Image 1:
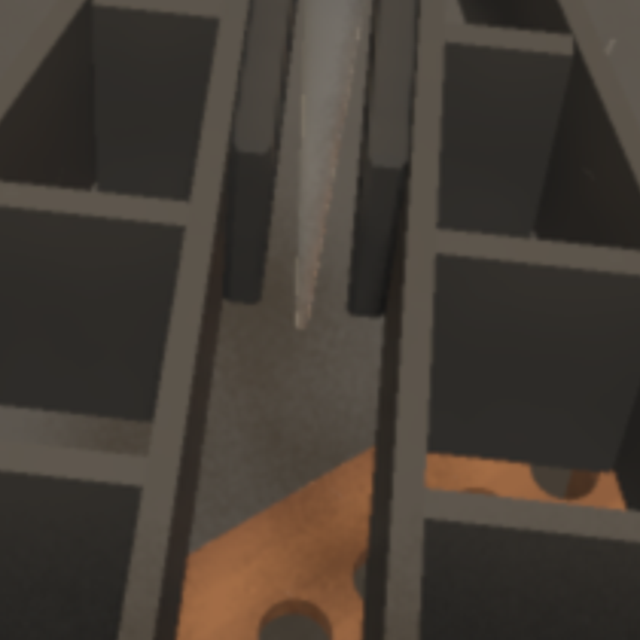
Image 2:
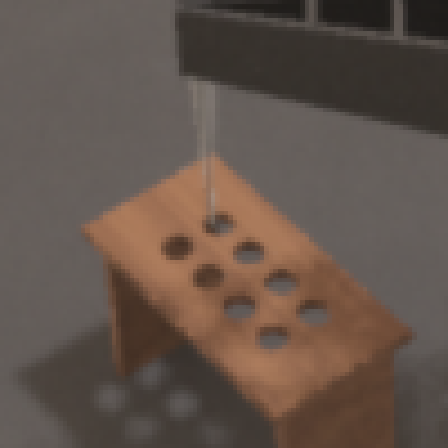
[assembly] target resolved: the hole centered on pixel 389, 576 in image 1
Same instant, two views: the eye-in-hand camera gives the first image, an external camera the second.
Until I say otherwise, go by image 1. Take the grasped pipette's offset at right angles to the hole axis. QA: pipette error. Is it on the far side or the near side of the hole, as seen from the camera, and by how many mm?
Far side, 3 mm
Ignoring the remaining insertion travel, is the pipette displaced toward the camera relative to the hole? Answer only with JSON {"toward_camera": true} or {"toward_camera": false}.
{"toward_camera": false}
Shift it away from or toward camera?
Toward
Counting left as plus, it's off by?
12 mm
